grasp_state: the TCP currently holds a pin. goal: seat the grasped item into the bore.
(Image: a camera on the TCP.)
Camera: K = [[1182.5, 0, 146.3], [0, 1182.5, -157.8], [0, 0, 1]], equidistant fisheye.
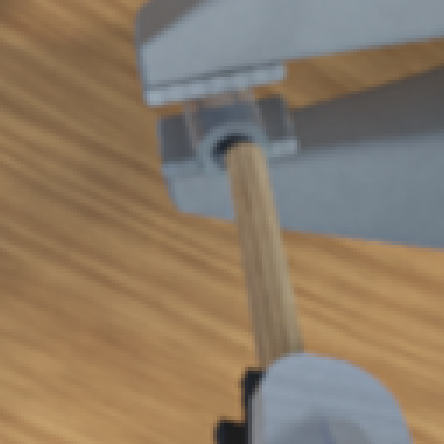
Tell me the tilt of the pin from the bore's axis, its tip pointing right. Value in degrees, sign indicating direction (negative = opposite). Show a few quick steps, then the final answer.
Tip at (244, 156)
30 mm back along its center line: (274, 320)
If it were straight, that would be at (301, 328)
The difference has a component of 23.1 px left
At about 10.41 px/mm, that's 23.1 / 10.41 = 2.2 mm
Its tail end leans asin(2.2 / 30) = 4° that way, so its tip points right
Answer: +4
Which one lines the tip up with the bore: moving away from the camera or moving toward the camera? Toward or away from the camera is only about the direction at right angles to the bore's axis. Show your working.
Tip at (244, 156), bore at (233, 152)
Gap along the axis ≈ 0.3 mm
Pushed straight in, it lands at (244, 154)
Its miss has a component of 5.3 px away from the camera
Scale that way ≈ 6.77 px/mm
Offset = 5.3 / 6.77 = 0.8 mm
Answer: Toward
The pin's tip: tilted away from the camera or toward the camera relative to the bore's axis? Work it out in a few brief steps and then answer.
If it were straight, the pin would be seen about 37° from end-on
It's seen about 33° from end-on
Its tail end leans 37 - 33 = 4° toward the camera, so its tip points away from the camera
Answer: Away
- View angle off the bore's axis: 36°
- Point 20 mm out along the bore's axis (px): (267, 260)
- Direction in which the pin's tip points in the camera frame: [-0.02, -0.30, 0.95]
